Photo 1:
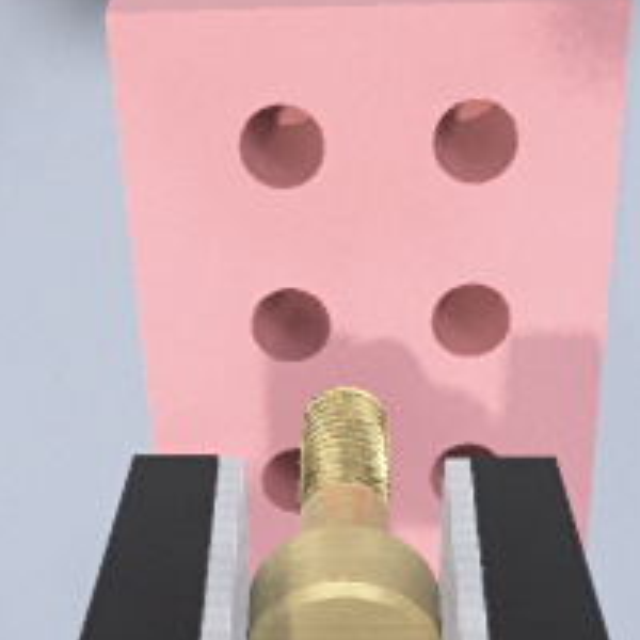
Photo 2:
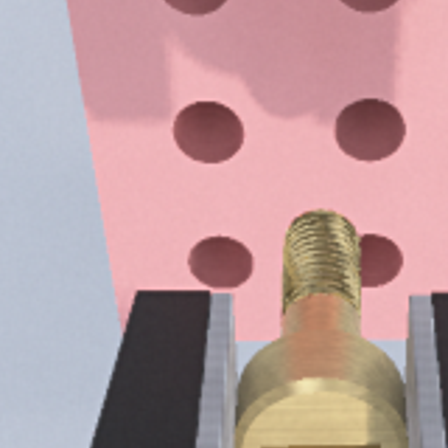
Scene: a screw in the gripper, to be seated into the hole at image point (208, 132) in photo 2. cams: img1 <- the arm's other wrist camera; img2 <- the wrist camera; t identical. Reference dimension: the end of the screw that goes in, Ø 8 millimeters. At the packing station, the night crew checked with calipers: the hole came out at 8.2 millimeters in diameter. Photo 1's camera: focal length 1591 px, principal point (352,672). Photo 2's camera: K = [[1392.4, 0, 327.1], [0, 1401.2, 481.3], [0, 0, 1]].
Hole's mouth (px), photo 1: (471,320)
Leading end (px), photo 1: (344,421)
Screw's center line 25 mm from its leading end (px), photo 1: (344,593)
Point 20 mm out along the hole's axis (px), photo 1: (487,416)
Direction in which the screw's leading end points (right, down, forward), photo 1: [0.00, -0.67, 0.74]
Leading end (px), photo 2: (321,240)
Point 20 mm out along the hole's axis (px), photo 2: (195,239)
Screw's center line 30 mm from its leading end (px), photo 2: (320,426)
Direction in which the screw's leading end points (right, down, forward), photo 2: [0.00, -0.67, 0.74]
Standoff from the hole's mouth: 20 mm
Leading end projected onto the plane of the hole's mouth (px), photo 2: (323,132)
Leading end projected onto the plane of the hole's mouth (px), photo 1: (342,323)
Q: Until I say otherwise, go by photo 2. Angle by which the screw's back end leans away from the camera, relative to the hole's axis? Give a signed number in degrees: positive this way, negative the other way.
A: -4
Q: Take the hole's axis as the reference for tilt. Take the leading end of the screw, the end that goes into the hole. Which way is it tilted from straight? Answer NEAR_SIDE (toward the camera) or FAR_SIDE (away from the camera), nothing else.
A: FAR_SIDE
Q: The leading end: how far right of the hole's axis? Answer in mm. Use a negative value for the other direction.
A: 13
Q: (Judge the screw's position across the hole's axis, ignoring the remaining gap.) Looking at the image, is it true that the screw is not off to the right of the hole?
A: No
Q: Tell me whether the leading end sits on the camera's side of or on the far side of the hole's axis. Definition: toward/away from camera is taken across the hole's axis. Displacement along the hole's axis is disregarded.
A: Camera's side
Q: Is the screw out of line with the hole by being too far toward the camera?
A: Yes
